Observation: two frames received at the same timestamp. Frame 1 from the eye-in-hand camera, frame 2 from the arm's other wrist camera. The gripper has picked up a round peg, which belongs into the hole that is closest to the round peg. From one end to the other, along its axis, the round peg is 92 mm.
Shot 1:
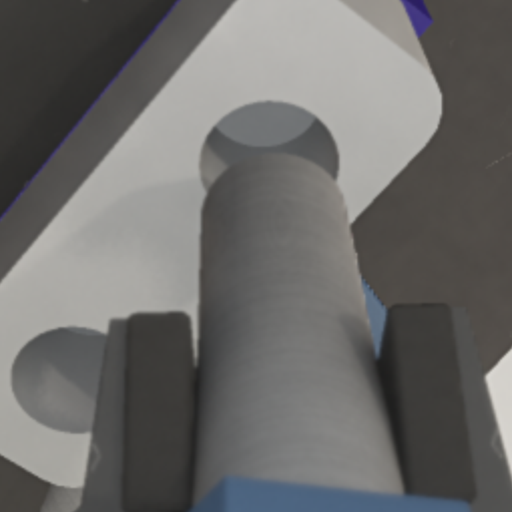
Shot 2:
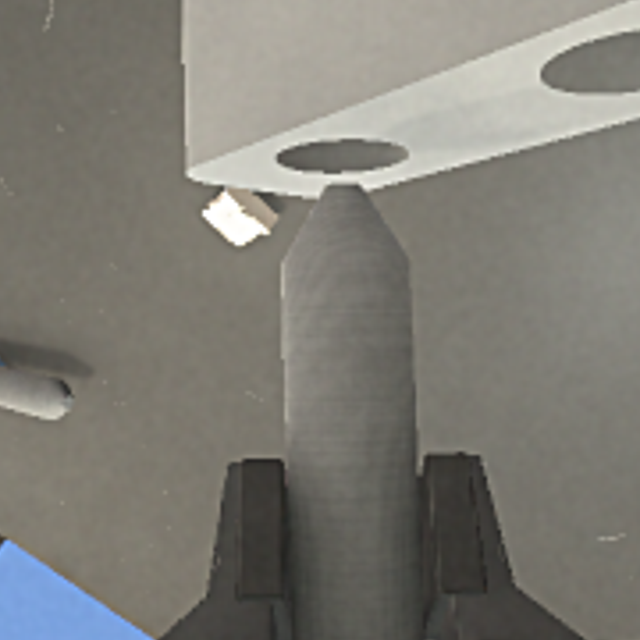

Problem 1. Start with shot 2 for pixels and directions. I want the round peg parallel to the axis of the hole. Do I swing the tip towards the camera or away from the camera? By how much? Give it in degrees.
0°

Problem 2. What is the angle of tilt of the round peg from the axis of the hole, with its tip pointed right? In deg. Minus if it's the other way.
0
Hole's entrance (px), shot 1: (269, 165)
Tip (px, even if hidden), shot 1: (270, 179)
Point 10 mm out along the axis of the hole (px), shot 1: (272, 198)
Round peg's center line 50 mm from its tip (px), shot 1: (289, 402)
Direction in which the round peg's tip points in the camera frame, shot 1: [-0.02, -0.41, 0.91]
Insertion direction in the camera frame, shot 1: [-0.02, -0.41, 0.91]
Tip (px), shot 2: (343, 186)
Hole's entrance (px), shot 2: (342, 157)
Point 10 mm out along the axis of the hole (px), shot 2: (344, 224)
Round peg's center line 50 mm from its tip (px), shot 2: (354, 527)
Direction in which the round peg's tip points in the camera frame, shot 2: [-0.03, -1.00, 0.06]
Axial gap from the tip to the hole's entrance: 4.4 mm
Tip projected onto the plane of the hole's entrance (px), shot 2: (342, 157)
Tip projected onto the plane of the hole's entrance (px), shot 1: (269, 165)
